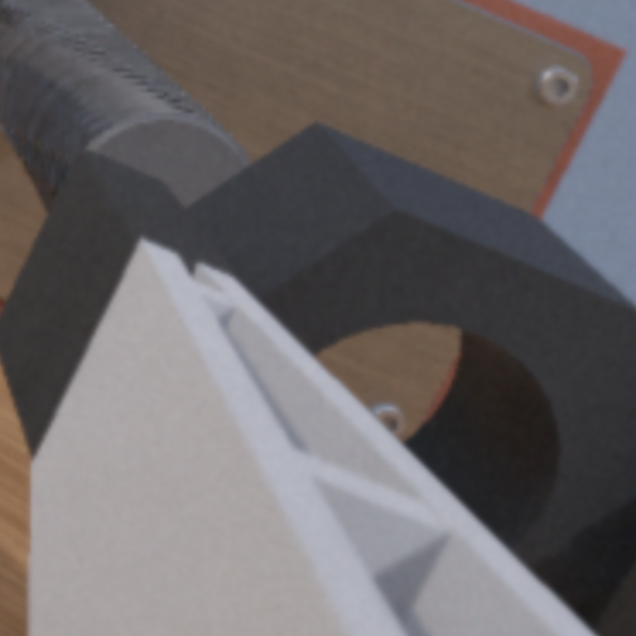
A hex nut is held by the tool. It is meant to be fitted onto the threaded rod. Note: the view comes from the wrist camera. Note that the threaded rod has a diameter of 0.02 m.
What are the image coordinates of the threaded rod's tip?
(162, 211)

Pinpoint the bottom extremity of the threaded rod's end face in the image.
(159, 300)

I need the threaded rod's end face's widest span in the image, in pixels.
187 px

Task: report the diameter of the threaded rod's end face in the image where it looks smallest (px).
178 px

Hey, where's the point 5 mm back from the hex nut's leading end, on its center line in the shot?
(345, 379)

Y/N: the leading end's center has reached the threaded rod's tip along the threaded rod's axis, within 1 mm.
no

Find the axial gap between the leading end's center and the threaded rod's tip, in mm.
36.3 mm

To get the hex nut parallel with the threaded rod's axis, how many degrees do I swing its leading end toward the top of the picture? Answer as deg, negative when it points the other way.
-5.5

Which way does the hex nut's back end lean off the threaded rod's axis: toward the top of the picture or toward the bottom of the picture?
down

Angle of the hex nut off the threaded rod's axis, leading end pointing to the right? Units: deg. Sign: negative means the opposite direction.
0.1

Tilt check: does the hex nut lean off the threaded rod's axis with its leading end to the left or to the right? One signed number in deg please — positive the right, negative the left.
0.1

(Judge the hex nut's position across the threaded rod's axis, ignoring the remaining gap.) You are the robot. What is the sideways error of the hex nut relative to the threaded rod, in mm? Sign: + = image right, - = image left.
+4.0 mm

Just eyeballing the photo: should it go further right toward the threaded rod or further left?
It should go further left.

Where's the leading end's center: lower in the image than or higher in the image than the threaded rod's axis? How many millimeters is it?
higher, 0.3 mm
